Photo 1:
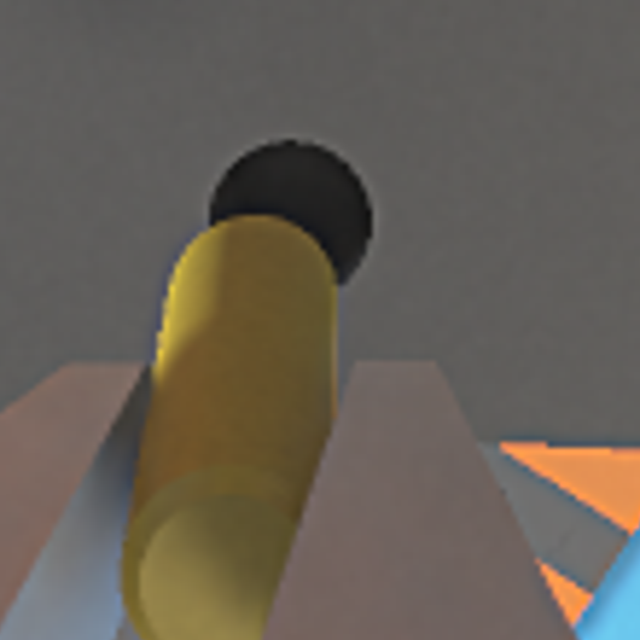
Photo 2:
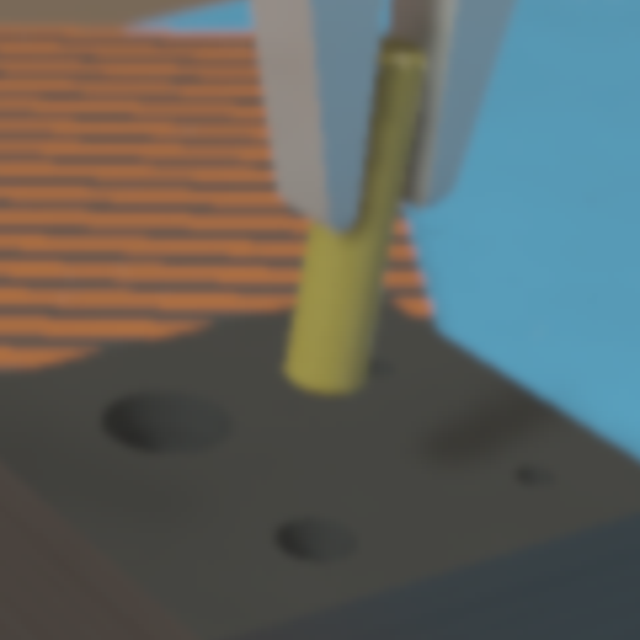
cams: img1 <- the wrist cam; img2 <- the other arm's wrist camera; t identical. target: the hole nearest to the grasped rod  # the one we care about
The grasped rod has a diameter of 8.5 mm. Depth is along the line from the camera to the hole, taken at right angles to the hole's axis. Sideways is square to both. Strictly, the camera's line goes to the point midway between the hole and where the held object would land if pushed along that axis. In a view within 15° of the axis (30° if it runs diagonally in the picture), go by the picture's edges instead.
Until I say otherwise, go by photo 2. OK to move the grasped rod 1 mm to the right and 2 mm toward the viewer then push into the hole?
Not yet. Tilt the grasped rod's back end 4 degrees to the left and 4 degrees toward the viewer, pivoting on its tip. Then make that move, and slide it straight in.
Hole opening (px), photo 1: (290, 222)
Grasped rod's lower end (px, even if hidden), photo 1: (253, 293)
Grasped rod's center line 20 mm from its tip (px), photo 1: (240, 435)
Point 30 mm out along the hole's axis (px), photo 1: (209, 414)
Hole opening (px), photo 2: (316, 539)
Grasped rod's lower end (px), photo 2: (323, 382)
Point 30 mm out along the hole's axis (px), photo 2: (341, 287)
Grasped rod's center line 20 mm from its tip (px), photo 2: (357, 200)
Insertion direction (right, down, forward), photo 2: [-0.03, 0.80, 0.60]
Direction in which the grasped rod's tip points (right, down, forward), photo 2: [-0.12, 0.83, 0.54]
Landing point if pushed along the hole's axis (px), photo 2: (308, 531)
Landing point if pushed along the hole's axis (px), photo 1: (297, 190)
